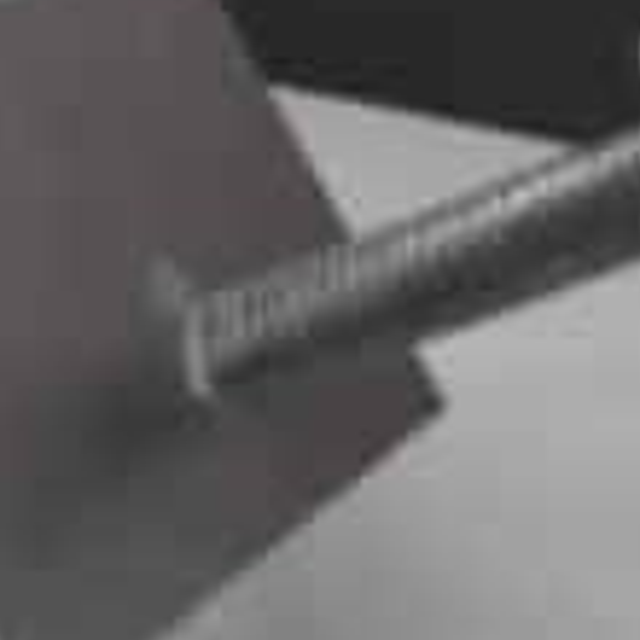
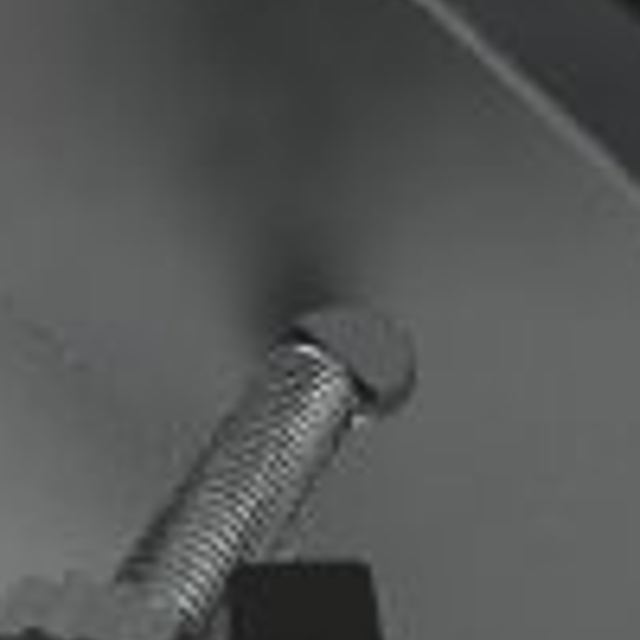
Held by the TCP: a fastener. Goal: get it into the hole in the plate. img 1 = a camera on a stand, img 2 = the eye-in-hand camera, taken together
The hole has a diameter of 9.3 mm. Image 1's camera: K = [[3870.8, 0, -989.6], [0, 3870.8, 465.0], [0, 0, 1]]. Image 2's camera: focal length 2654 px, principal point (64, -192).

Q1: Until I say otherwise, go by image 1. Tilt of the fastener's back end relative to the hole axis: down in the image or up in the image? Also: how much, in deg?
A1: down, 4°

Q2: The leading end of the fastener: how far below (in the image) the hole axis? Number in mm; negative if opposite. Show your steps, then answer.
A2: Tip at (222, 357), hole at (182, 329)
Gap along the axis ≈ 1.9 mm
Pushed straight in, it lands at (197, 369)
Its miss has a component of 42.6 px down in the image
Scale that way ≈ 15.34 px/mm
Offset = 42.6 / 15.34 = 2.8 mm
Answer: +2.8

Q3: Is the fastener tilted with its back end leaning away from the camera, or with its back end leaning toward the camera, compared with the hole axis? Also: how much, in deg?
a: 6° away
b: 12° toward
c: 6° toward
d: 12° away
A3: b
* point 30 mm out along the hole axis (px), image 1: (605, 116)
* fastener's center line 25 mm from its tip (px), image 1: (556, 226)
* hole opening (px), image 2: (345, 366)
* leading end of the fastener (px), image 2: (307, 392)
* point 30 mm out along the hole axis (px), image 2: (314, 622)
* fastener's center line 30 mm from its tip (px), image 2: (176, 596)
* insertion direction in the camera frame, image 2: [0.16, -0.35, 0.92]
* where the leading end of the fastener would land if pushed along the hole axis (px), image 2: (309, 378)

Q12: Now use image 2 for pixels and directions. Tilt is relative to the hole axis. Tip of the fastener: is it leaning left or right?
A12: Right.
